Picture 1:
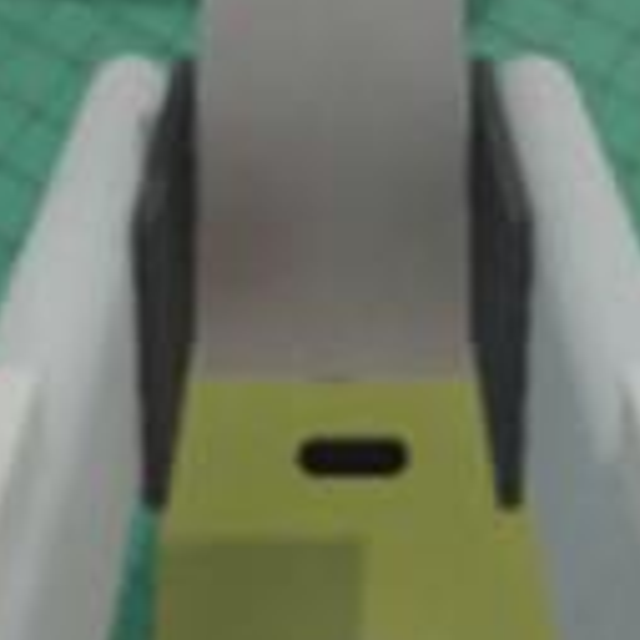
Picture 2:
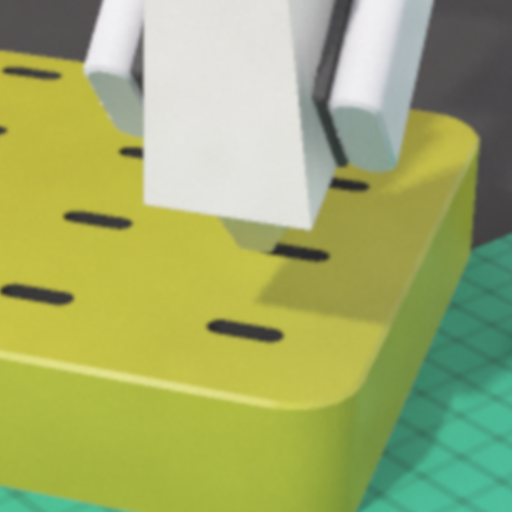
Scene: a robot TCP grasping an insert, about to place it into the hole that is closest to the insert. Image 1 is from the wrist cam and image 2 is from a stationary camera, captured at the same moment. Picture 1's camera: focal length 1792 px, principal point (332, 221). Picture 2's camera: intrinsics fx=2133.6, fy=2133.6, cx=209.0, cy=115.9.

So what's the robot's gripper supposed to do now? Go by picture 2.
Tilt the insert's top 4 deg right and 14 deg away from the camera, pivoting on its tip. Move the insert 1.1 mm left and 3.5 mm away from the camera. Then guide it straight in.

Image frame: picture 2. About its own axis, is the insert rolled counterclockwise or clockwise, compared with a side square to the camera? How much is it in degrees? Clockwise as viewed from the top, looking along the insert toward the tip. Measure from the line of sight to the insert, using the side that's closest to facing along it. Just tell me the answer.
19 deg clockwise

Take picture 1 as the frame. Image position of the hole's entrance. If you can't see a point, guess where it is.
(353, 456)

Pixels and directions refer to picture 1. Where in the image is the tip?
(332, 373)

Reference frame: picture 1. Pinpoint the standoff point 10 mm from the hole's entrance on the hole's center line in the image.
(353, 424)

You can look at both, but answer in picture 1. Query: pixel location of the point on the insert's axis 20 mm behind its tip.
(332, 236)

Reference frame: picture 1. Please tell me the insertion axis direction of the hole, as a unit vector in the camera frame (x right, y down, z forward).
[0.01, 0.43, 0.90]

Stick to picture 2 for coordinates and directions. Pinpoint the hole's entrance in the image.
(245, 330)

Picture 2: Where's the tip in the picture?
(255, 246)

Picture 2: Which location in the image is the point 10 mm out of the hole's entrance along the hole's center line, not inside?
(246, 269)

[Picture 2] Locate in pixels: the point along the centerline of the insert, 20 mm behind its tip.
(247, 134)

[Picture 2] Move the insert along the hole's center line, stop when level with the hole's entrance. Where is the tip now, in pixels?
(252, 343)

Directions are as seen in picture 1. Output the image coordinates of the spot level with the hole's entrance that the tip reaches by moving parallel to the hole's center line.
(333, 427)
